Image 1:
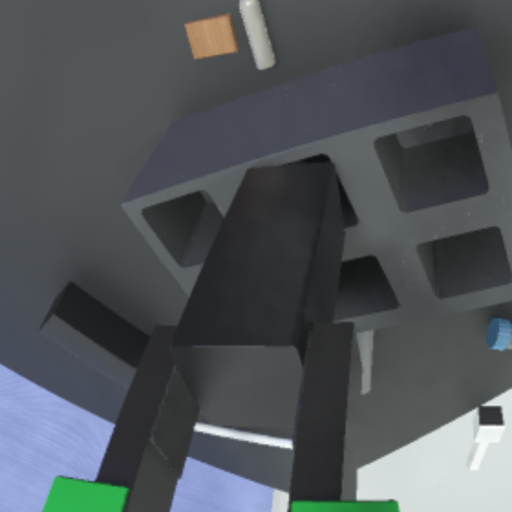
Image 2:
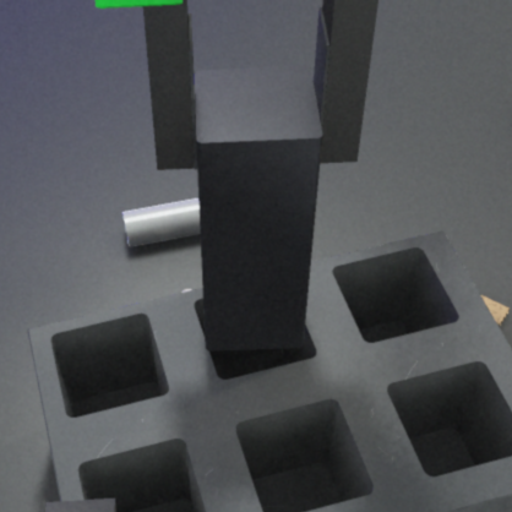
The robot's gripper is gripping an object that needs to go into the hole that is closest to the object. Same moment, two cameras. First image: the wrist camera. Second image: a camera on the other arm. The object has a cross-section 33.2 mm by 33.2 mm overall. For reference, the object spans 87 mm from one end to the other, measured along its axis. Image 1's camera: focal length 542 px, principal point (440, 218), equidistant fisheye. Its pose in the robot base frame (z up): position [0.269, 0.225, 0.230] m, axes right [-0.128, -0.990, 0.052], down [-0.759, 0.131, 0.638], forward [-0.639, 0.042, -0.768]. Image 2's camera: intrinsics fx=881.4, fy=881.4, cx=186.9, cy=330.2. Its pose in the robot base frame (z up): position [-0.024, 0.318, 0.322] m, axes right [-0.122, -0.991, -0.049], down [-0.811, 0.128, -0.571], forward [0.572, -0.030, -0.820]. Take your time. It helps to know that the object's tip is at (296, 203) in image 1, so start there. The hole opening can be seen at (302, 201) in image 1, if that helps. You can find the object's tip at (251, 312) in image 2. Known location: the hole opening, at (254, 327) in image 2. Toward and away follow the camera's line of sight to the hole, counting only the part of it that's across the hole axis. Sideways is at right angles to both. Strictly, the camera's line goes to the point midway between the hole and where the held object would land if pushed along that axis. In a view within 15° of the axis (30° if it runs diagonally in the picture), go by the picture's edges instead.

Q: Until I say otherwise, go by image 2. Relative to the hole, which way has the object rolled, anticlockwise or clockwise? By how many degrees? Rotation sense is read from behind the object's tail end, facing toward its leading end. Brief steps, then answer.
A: Across its leading end, its midline runs from (204, 314) to (299, 310)
Matched to the hole, that would run from (205, 322) to (297, 302)
So it's rolled about 14° clockwise
Final answer: 14° clockwise
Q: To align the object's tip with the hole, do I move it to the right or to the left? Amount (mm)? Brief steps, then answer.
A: Leading end at (251, 312), hole at (254, 327)
Gap along the axis ≈ 5.2 mm
Pushed straight in, it lands at (251, 321)
Its miss has a component of 2.6 px to the left
Scale that way ≈ 2.85 px/mm
Offset = 2.6 / 2.85 = 0.9 mm
Final answer: 0.9 mm right
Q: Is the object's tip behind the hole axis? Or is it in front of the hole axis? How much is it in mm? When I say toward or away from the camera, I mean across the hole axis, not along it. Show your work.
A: Image 2: leading end at (251, 312), hole at (254, 327)
Image 1: leading end at (296, 203), hole at (302, 201)
Let g be the gap along the axis, d the offset away from image 2's camera, and s the offset to the right in image 2
s ≈ -0.9 mm
In image 2 it looks 5.3 mm out along the axis: 0.57 g + 0.82 d = 5.3
In image 1 it looks 1.3 mm out along the axis: 0.63 g - 0.74 d - 0.22 s = 1.3
Solving: g = 5.1 mm, d = 2.9 mm
Final answer: 2.9 mm behind
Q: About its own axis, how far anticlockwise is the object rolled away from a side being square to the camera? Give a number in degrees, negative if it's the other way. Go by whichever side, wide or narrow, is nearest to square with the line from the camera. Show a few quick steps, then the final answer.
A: Across its leading end, its midline runs from (204, 314) to (299, 310)
Square to the camera, that would run from (204, 311) to (299, 313)
So it's rolled about 4° anticlockwise
Final answer: 4
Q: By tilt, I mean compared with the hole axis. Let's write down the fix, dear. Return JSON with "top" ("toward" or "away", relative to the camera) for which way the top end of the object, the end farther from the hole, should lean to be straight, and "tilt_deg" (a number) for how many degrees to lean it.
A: {"top": "toward", "tilt_deg": 5}
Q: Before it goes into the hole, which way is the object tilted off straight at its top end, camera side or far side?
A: Far side
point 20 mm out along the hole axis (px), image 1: (294, 235)
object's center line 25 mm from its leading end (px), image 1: (285, 244)
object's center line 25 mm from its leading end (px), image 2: (252, 261)
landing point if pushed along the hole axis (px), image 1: (299, 195)
